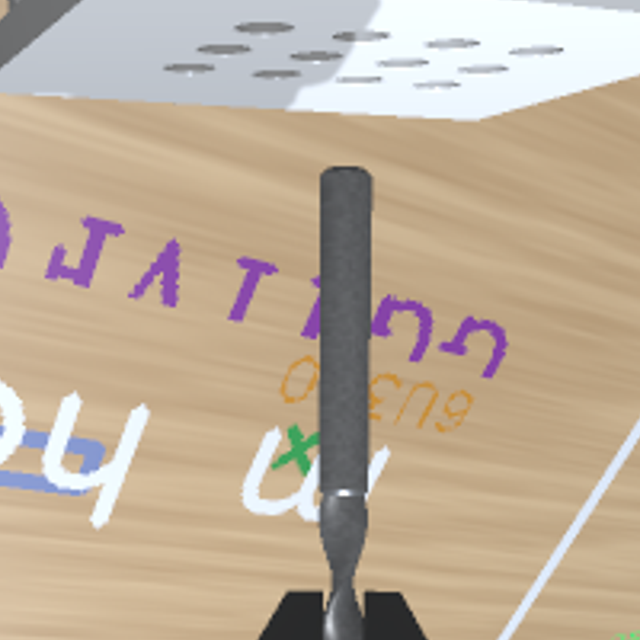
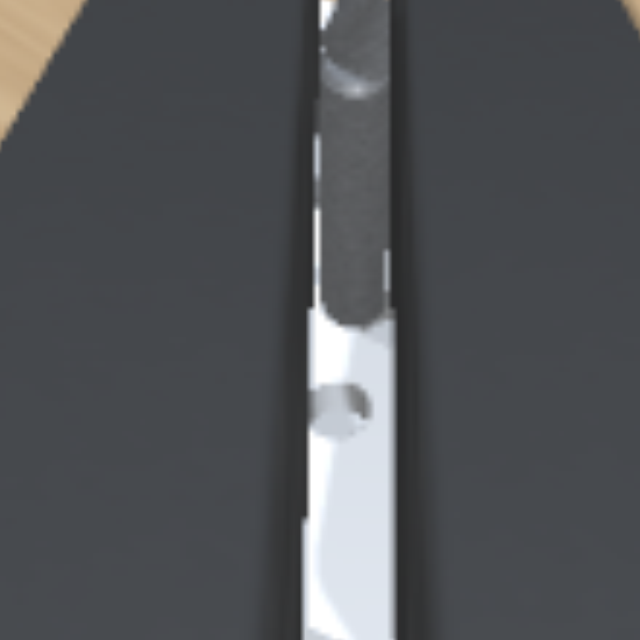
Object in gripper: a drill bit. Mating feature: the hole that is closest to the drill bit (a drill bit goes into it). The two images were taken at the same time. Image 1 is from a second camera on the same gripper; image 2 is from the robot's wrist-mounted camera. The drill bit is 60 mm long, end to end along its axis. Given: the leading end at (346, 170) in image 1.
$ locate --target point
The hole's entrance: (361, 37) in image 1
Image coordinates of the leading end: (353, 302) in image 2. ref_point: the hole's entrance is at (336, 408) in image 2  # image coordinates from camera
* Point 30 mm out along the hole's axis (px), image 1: (368, 416)
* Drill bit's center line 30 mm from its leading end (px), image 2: (356, 28)
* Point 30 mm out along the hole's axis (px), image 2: (320, 118)
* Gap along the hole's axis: 9.8 mm
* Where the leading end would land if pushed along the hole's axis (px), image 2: (357, 388)
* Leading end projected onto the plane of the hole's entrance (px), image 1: (343, 42)
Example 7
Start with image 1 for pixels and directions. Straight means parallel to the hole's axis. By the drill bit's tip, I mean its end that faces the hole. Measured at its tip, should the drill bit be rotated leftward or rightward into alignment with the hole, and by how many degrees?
Leftward, 2°
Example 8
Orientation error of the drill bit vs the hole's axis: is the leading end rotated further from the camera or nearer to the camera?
Further
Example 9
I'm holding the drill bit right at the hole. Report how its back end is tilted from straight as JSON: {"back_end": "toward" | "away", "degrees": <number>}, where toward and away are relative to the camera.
{"back_end": "toward", "degrees": 7}
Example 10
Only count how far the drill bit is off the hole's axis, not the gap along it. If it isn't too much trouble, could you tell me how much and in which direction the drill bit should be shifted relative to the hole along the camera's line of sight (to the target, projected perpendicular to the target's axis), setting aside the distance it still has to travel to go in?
1.6 mm toward the camera
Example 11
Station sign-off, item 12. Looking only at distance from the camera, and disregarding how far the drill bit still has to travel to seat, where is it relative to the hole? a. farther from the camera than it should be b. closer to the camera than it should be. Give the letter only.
a
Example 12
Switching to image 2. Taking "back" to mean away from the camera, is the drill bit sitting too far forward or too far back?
too far back
